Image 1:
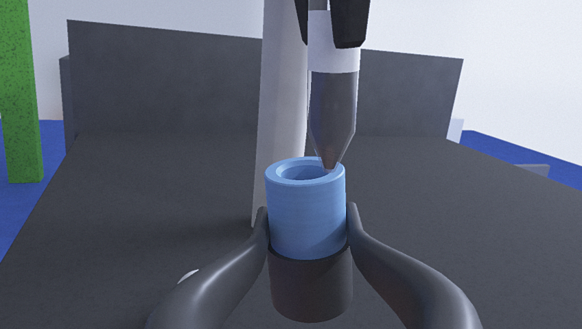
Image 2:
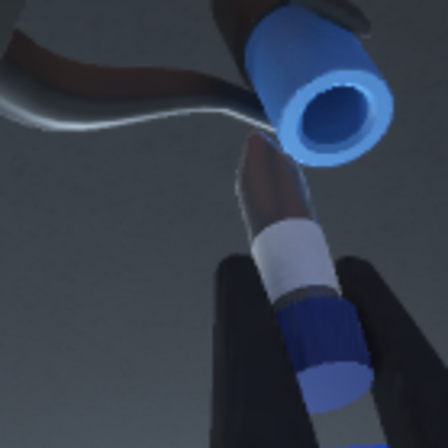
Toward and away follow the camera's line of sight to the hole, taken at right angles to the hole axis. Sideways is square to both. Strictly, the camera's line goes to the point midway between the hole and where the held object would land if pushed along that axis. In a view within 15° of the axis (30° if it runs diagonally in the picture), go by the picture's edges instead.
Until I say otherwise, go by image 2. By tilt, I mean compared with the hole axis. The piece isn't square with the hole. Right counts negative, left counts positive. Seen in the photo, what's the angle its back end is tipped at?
4°

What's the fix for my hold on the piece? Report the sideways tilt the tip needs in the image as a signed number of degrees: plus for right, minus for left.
-4°

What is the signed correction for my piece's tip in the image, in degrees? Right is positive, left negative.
-4°

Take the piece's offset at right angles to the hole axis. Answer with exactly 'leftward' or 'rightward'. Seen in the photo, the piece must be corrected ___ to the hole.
rightward

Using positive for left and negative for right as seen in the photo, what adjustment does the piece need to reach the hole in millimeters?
-14 mm

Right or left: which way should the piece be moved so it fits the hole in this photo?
right
